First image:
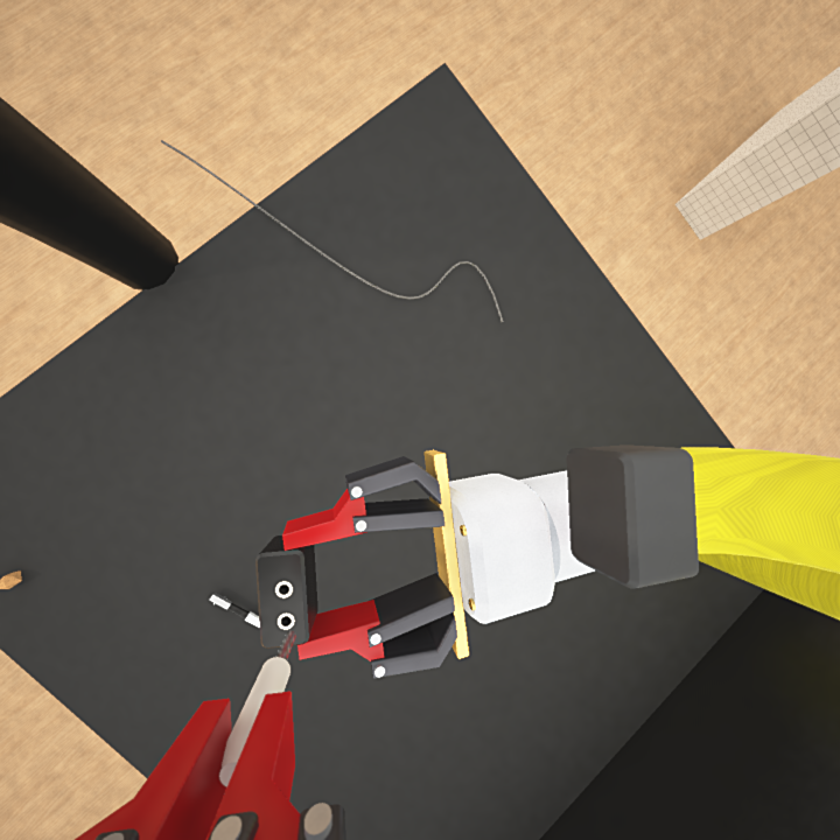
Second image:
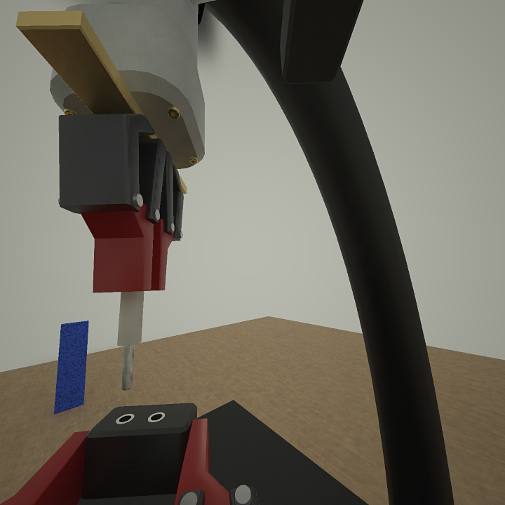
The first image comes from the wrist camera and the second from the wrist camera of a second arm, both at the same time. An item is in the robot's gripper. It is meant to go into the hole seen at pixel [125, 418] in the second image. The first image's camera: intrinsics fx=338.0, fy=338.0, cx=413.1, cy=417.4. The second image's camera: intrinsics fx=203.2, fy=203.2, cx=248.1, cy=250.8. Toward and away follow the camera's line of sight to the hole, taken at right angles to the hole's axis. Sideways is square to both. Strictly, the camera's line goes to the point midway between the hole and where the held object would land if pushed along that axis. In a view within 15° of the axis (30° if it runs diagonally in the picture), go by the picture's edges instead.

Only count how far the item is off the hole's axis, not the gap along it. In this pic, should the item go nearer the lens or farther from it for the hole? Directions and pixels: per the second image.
Farther
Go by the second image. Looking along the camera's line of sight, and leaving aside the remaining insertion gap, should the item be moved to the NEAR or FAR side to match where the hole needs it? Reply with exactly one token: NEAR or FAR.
FAR
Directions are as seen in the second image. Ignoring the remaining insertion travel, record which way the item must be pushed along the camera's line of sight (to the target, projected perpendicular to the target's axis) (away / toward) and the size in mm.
Away, 6.8 mm
